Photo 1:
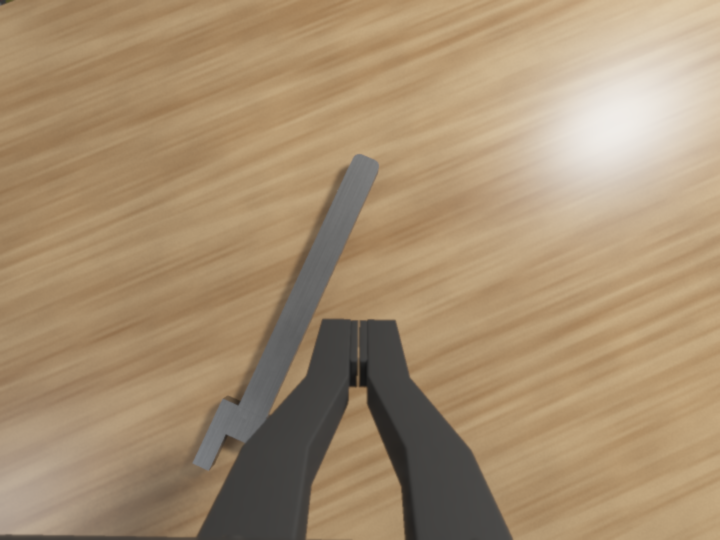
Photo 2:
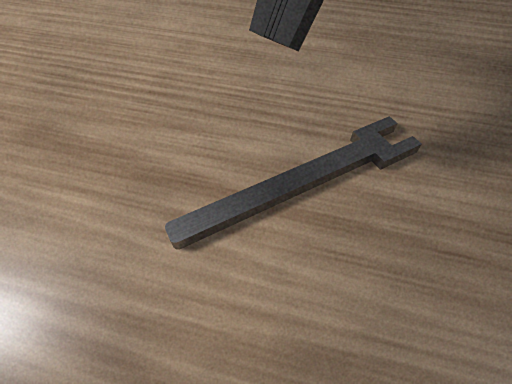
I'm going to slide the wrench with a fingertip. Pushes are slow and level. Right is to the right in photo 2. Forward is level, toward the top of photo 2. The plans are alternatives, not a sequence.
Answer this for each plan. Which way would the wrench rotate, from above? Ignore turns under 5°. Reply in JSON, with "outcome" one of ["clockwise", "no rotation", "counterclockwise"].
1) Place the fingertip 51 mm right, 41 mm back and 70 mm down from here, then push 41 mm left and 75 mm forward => {"outcome": "counterclockwise"}
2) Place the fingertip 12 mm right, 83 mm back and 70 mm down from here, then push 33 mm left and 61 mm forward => {"outcome": "clockwise"}
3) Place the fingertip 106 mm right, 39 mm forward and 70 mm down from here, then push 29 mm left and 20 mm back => {"outcome": "no rotation"}
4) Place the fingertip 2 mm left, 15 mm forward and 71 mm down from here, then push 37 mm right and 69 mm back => {"outcome": "counterclockwise"}
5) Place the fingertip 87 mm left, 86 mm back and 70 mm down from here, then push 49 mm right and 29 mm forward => {"outcome": "no rotation"}
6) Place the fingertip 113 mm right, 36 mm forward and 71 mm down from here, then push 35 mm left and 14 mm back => {"outcome": "no rotation"}
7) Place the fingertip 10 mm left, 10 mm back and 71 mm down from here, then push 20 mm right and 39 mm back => {"outcome": "counterclockwise"}
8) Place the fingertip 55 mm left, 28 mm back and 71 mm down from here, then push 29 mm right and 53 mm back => {"outcome": "counterclockwise"}
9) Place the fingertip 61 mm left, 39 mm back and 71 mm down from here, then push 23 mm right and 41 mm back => {"outcome": "counterclockwise"}
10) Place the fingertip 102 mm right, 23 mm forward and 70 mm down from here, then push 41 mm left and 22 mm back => {"outcome": "no rotation"}
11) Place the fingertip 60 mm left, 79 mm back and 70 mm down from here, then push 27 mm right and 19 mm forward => {"outcome": "no rotation"}
